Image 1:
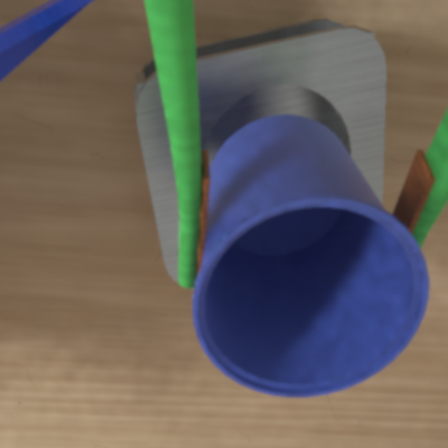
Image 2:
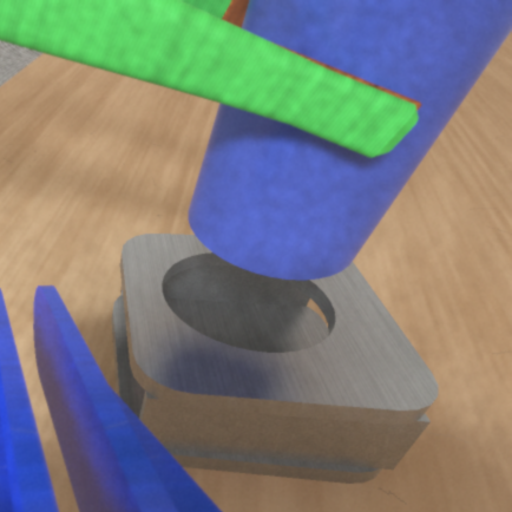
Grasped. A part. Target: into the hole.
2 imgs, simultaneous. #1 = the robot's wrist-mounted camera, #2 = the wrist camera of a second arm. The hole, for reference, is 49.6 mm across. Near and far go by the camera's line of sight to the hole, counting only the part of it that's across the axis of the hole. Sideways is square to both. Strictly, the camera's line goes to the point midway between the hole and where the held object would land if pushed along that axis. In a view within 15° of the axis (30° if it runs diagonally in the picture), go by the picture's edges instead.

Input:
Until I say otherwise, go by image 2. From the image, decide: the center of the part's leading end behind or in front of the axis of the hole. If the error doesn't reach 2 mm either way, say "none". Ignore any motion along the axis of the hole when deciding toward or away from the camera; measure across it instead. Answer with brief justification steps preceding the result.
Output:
Image 2: tip at [268, 226], hole at [244, 296]
Image 1: tip at [277, 190], hole at [275, 167]
Let g be the gap along the axis, d the offset away from image 2's camera, and s the offset to the right in image 2
s ≈ 0.0 mm
In image 2 it looks 19.8 mm out along the axis: 0.82 g + 0.57 d = 19.8
In image 1 it looks -3.3 mm across the axis (right is positive): 0.61 d - 0.79 s = -3.3
Solving: g = 27.9 mm, d = -5.4 mm
Answer: in front

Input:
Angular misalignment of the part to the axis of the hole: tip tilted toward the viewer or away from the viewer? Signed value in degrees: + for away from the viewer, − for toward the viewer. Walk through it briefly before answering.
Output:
If it were straight, the part would be seen about 62° from end-on
It's seen about 57° from end-on
Its tail end leans 62 - 57 = 5° toward the viewer, so its tip points away from the viewer
Answer: 5

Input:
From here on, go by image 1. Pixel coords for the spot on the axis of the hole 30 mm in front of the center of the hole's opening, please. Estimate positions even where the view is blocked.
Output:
[296, 197]

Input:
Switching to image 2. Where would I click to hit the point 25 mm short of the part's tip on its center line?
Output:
[308, 142]

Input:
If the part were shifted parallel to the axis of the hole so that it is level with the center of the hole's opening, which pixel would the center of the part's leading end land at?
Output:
[241, 306]

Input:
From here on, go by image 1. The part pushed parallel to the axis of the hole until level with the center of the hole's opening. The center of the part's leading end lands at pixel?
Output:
[260, 163]

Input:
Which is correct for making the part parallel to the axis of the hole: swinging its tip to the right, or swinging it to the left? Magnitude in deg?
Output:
6° left

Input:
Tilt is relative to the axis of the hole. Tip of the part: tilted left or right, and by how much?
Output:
Right by 6°
